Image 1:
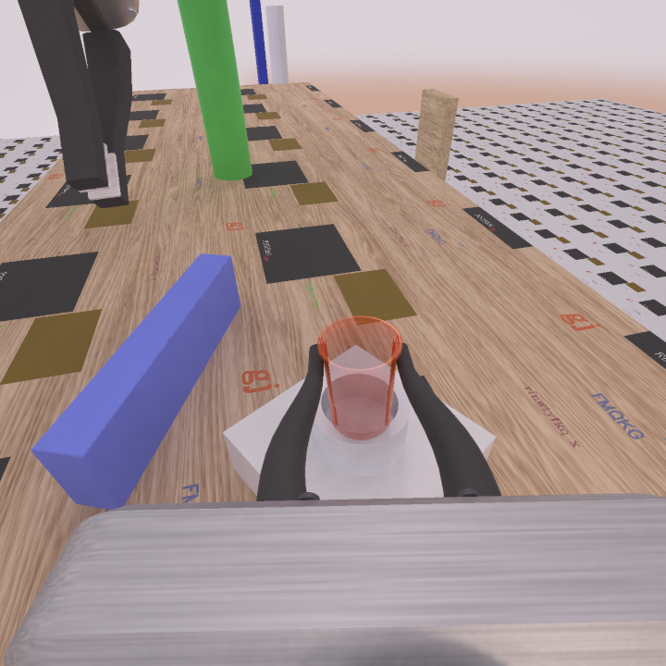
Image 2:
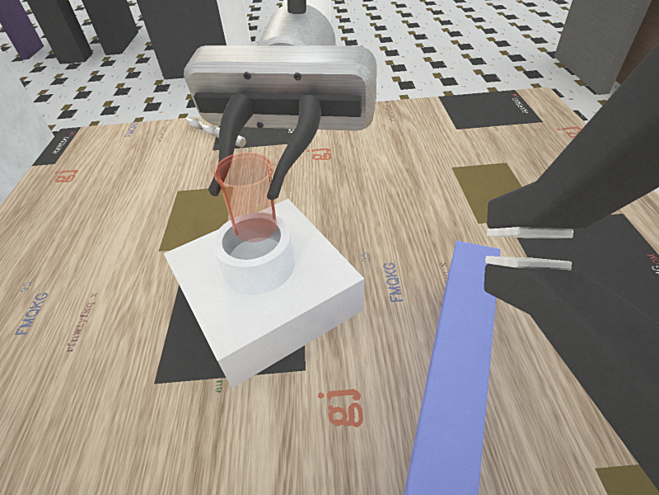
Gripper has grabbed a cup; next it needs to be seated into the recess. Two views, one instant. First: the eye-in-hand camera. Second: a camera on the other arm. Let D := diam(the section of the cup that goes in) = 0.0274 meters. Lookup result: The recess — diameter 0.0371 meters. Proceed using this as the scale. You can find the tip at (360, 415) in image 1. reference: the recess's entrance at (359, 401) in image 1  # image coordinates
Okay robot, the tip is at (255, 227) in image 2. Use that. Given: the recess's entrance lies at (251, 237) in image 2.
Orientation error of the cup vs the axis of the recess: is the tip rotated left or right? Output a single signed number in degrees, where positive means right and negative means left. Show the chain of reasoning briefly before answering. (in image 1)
Tip at (360, 415)
30 mm back along its center line: (360, 368)
If it were straight, that would be at (363, 368)
The difference has a component of 3.3 px left
At about 2.43 px/mm, that's 3.3 / 2.43 = 1.4 mm
Its rear end leans asin(1.4 / 30) = 3° that way, so its tip points right
So: 3
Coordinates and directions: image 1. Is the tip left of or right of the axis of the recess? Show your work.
Tip at (360, 415), recess at (359, 401)
Gap along the axis ≈ 0.8 mm
Pushed straight in, it lands at (360, 416)
Its miss has a component of 2.0 px right
Scale that way ≈ 2.13 px/mm
Offset = 2.0 / 2.13 = 0.9 mm
So: right
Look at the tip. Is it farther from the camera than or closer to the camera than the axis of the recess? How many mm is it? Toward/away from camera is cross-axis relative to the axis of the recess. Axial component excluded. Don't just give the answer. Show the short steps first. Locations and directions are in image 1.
Image 1: tip at (360, 415), recess at (359, 401)
Image 2: tip at (255, 227), recess at (251, 237)
Let g be the gap along the axis, d the offset away from image 1's camera, and s the offset to the right in image 1
s ≈ 1.0 mm
In image 1 it looks -6.3 mm out along the axis: 0.65 g + 0.76 d = -6.3
In image 2 it looks 6.0 mm out along the axis: 0.74 g - 0.56 d + 0.37 s = 6.0
Solving: g = 0.8 mm, d = -9.0 mm
So: closer, 9.0 mm
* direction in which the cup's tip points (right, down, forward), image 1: [0.06, 0.77, 0.63]
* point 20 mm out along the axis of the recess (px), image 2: (244, 213)
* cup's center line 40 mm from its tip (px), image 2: (245, 176)
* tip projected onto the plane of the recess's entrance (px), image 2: (255, 227)
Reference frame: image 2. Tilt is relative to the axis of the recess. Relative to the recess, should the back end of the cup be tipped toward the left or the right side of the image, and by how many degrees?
Toward the left side, 2 degrees
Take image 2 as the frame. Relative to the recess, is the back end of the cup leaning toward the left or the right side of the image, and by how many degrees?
Toward the right side, 2 degrees
